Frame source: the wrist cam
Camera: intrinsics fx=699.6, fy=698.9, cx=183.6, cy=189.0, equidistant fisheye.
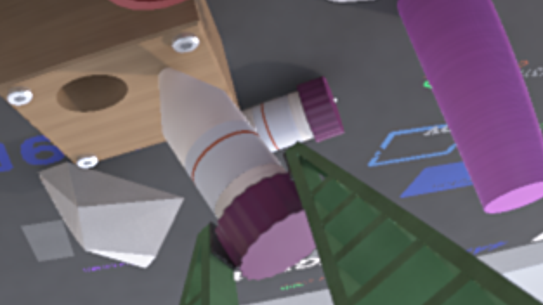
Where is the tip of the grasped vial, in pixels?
[166, 74]
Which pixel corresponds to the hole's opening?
[92, 94]
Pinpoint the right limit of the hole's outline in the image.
[127, 87]
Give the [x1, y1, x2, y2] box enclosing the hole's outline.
[56, 74, 128, 112]
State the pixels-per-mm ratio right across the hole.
3.5
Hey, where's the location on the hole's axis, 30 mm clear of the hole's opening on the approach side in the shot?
[107, 191]
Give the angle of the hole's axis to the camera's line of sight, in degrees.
60
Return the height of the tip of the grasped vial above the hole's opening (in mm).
1.1
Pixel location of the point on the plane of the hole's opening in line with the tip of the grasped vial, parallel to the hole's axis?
[165, 71]
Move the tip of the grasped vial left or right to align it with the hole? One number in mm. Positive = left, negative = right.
21.3
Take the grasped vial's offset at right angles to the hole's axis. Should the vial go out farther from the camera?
Yes
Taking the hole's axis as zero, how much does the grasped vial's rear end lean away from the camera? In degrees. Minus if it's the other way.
-14
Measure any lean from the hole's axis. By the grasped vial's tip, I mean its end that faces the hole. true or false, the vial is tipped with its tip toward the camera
false
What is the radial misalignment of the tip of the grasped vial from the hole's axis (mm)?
21.8
